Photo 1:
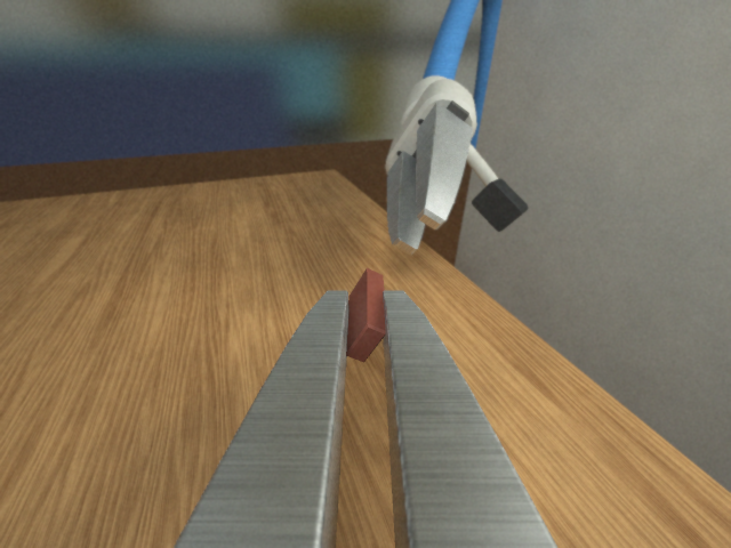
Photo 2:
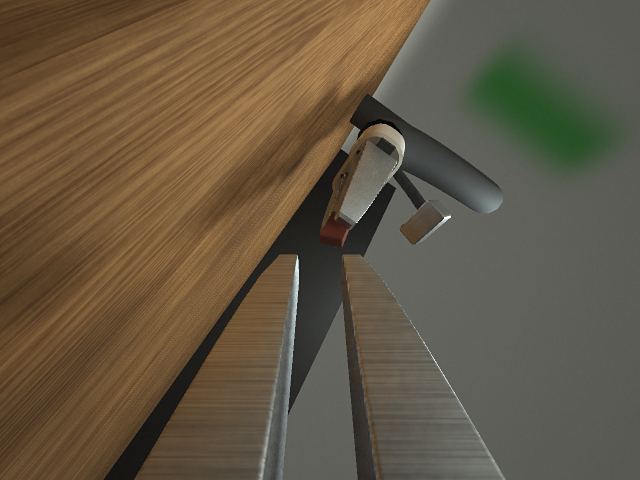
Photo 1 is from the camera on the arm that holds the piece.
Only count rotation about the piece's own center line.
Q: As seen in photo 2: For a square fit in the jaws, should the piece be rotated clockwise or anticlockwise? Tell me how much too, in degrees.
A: Clockwise, 28°
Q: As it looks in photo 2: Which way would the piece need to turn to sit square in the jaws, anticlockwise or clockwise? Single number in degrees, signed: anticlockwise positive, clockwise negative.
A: -28
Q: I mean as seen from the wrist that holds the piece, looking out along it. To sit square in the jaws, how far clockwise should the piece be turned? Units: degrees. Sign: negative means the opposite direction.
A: -28
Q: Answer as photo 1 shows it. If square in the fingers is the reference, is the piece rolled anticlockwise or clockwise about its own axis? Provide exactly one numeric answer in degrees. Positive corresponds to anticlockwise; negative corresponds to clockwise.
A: -28
